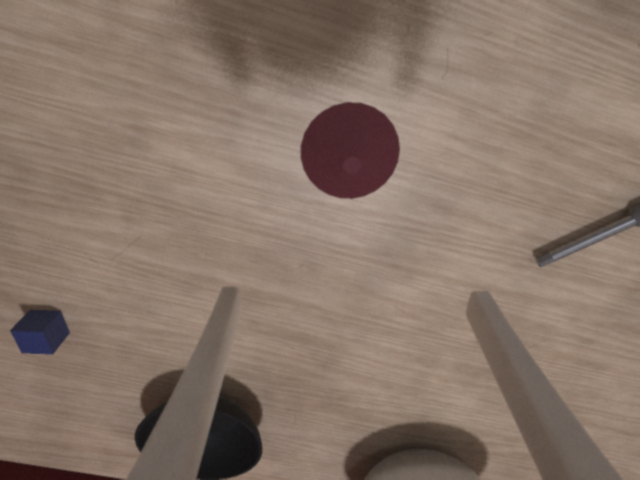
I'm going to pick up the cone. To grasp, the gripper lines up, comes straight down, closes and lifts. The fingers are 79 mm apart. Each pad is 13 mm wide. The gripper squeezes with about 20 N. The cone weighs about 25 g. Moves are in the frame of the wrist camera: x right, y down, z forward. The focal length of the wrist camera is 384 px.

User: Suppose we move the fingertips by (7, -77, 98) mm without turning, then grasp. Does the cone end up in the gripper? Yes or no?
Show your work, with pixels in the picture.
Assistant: Open fingertips: (285, 145) and (417, 148)
Their height above the table: 14 mm
Way in: clear.
The fingers overlap it by 7 mm from their tips.
They meet a corner or a slope.
That's too steep for friction to hold.
Answer: No

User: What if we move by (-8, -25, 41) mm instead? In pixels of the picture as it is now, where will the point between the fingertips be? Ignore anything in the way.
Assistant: (328, 230)

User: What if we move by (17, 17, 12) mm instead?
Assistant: (396, 339)

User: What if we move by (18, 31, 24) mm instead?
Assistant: (394, 366)

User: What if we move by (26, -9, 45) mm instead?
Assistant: (401, 266)
